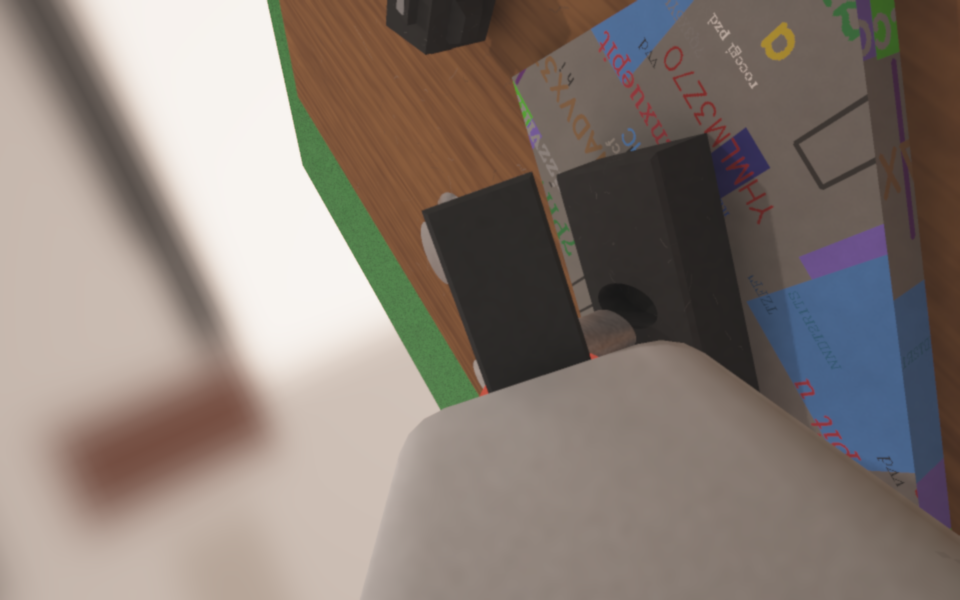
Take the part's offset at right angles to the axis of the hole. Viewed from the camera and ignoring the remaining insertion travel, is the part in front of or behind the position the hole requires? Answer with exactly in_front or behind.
behind
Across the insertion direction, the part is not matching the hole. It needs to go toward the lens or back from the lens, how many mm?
Toward the lens, 2.0 mm.
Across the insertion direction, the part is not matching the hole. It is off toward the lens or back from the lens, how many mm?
Back from the lens, 2.0 mm.
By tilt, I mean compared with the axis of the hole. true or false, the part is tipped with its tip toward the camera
true
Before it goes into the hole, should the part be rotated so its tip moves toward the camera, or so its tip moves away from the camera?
It should be rotated so its tip moves away from the camera.
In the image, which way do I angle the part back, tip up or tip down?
Tip up
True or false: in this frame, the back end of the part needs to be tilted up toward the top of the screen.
False
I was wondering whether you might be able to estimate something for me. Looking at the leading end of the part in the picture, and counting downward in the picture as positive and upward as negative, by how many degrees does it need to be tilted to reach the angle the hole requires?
-5°
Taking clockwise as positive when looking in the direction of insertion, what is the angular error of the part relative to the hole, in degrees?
-2°
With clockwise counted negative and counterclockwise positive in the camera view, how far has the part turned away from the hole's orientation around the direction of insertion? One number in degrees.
+2°
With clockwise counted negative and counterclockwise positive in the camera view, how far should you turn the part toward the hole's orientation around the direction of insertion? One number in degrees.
-2°
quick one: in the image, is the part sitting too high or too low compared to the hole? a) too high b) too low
b
